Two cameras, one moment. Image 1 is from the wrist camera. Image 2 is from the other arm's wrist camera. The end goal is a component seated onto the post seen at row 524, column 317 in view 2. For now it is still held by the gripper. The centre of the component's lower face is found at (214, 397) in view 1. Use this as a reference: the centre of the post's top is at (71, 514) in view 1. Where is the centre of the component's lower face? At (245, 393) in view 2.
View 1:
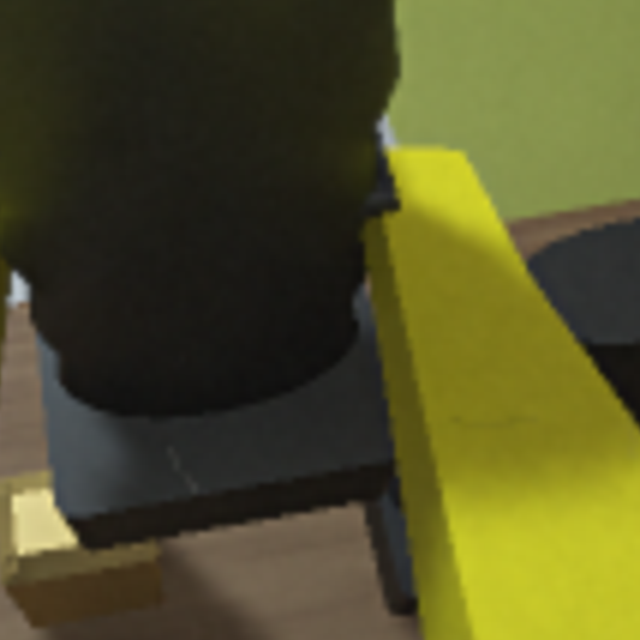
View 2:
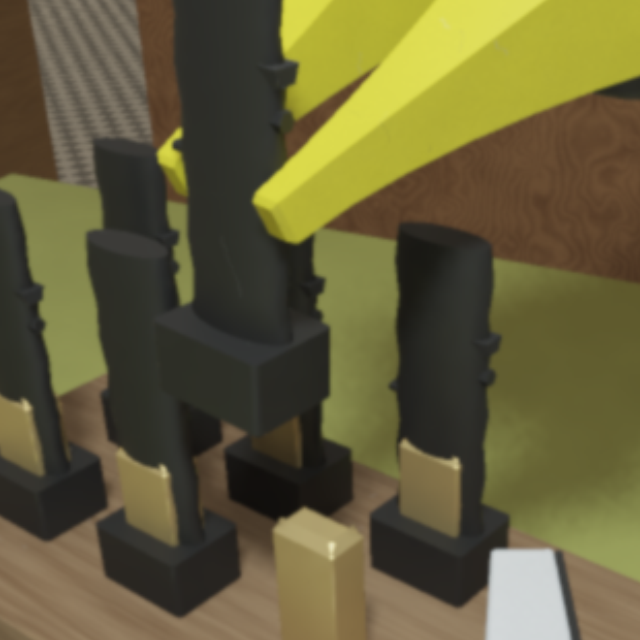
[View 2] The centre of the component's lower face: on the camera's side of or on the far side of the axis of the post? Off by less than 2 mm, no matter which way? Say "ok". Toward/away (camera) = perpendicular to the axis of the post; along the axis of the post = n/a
Far side

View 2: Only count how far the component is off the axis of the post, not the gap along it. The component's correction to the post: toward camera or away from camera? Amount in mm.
Toward camera, 8.0 mm.

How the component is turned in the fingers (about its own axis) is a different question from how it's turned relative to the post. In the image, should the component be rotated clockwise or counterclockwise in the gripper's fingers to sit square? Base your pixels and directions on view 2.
clockwise

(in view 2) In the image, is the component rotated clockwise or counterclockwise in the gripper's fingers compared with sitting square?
counterclockwise

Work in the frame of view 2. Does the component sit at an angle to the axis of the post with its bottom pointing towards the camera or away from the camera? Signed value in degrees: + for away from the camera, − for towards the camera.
1.8

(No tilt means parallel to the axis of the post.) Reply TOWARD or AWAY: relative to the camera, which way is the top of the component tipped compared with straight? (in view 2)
TOWARD

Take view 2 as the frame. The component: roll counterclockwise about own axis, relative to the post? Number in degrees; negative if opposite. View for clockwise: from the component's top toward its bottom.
-0.4

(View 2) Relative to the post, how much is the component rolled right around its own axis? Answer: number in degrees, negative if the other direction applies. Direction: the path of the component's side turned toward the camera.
-0.4

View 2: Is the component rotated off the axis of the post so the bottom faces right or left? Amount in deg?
Left, 1.9°

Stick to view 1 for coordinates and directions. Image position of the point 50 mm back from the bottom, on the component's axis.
(179, 138)

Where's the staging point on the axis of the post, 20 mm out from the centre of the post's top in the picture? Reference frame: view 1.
(53, 464)

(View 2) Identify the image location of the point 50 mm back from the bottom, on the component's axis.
(230, 103)

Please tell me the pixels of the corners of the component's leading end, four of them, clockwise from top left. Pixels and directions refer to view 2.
(157, 390), (233, 351), (333, 396), (258, 440)

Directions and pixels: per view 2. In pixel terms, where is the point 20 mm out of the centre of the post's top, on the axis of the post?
(312, 428)

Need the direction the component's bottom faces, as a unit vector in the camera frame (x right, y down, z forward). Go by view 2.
[-0.03, 0.81, 0.58]

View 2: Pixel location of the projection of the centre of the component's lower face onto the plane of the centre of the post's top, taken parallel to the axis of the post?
(255, 503)

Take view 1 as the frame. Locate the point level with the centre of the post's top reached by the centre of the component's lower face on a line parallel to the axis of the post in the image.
(211, 464)

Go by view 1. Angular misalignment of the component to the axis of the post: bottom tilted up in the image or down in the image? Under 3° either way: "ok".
ok
